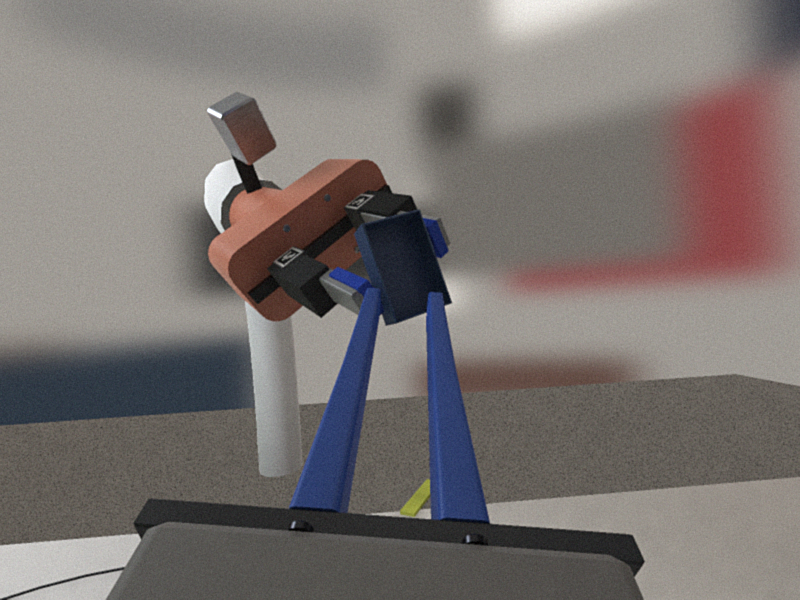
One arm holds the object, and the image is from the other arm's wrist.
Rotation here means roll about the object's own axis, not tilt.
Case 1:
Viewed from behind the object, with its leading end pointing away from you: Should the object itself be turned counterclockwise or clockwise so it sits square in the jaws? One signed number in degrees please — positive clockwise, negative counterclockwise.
22.9

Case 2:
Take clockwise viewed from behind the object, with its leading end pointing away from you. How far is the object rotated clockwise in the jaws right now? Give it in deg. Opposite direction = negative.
-22.9

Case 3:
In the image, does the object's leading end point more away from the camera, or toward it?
Toward

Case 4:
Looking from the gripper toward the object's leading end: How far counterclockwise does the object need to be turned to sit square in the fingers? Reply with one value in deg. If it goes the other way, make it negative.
-22.9
